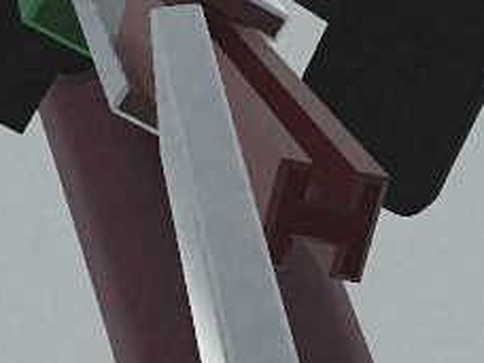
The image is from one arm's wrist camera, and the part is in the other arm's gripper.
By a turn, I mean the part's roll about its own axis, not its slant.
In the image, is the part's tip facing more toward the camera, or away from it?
toward
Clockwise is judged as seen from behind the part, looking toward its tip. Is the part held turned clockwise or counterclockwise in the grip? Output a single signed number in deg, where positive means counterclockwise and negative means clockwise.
-17
